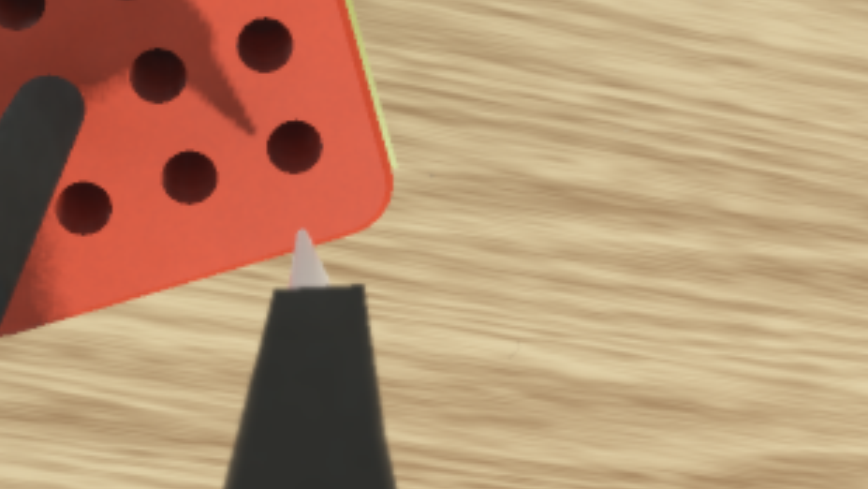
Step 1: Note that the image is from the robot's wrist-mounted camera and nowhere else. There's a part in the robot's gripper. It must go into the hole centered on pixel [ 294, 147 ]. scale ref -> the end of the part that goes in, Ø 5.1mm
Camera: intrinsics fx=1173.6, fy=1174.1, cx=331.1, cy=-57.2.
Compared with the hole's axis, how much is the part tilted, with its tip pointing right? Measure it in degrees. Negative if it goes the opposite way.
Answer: 0

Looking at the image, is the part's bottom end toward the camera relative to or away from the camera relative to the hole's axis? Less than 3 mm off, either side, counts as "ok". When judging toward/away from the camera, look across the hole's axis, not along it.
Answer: Away

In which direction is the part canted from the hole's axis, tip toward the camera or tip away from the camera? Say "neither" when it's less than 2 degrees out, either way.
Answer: neither

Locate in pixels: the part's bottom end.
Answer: [302, 234]

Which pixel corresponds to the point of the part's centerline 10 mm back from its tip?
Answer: [308, 282]

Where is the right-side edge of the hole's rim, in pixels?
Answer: [322, 142]

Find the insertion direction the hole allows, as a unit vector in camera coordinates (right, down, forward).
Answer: [-0.09, -0.15, 0.98]

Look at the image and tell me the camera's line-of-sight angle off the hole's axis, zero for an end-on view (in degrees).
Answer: 19

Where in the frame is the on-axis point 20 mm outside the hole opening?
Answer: [307, 222]

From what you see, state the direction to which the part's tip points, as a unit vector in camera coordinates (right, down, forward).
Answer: [-0.08, -0.15, 0.99]

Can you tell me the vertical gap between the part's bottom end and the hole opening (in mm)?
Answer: 12.9

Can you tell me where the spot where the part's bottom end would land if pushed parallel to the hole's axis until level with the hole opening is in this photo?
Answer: [294, 184]

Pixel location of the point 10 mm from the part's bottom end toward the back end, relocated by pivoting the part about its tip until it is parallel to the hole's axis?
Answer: [309, 282]
